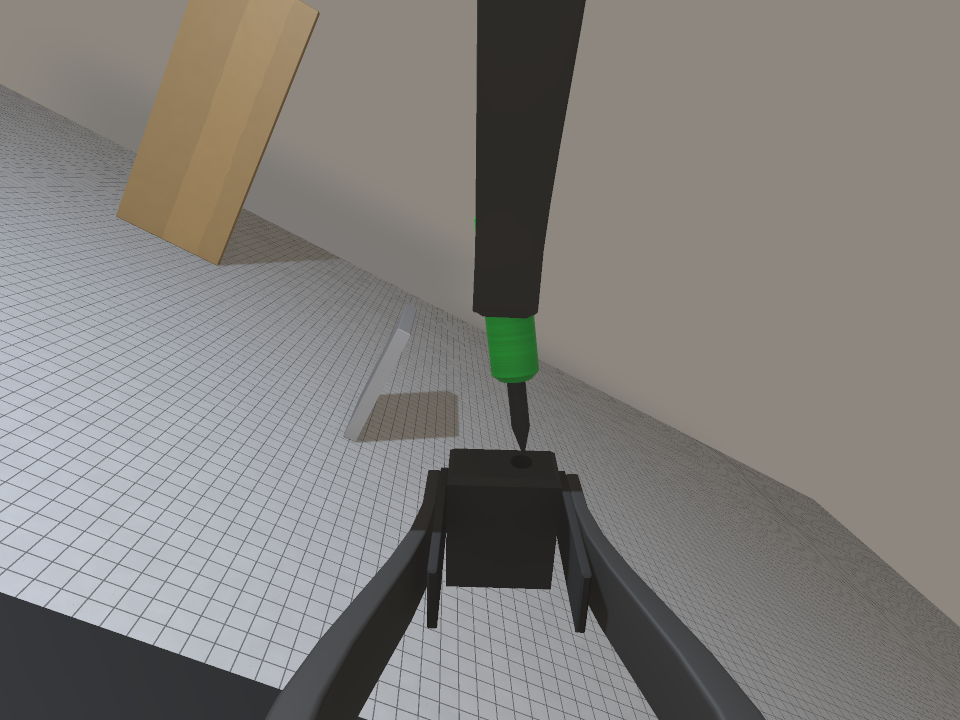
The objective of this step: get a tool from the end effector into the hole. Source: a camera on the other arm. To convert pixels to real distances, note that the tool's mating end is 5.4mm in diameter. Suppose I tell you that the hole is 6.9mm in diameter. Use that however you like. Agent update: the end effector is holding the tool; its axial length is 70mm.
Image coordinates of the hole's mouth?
(521, 461)
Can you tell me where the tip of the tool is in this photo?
(523, 452)
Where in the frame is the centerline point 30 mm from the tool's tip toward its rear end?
(513, 353)
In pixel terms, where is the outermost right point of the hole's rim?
(533, 462)
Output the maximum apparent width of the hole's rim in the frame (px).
24 px
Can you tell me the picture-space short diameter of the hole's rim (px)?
13 px
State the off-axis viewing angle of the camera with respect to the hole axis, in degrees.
56 deg
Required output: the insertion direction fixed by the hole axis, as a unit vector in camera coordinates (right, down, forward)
[-0.03, 0.91, 0.41]
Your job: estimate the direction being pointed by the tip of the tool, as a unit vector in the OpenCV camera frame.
[0.11, 0.98, 0.19]
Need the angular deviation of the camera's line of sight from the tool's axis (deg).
69 deg
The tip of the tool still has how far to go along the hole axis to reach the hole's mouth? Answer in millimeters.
2.3 mm
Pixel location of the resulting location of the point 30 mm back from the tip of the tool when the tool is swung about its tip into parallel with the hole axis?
(530, 359)
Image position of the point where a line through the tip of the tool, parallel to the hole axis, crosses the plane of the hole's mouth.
(522, 459)
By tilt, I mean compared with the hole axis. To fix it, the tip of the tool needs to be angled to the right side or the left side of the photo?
It needs to be angled to the left side.
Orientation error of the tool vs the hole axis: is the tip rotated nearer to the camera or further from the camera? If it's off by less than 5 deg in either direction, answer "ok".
Nearer
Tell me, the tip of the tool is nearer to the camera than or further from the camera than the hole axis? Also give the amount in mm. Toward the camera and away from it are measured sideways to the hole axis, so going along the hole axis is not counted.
Further, 1.2 mm
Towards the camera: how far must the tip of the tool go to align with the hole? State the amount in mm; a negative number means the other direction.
1.2
